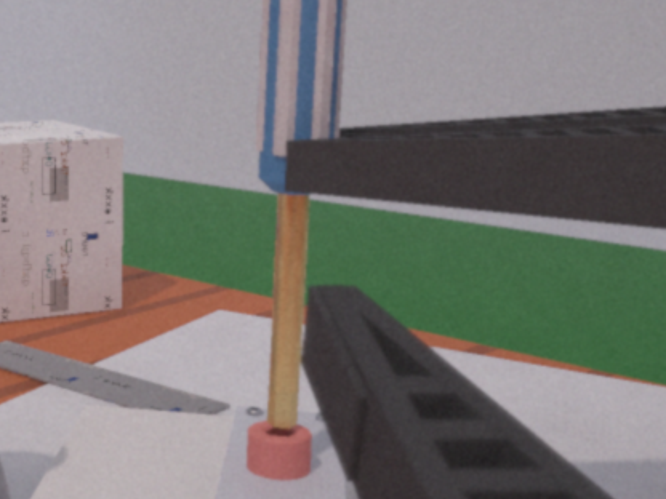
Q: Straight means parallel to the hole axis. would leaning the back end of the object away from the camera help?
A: yes
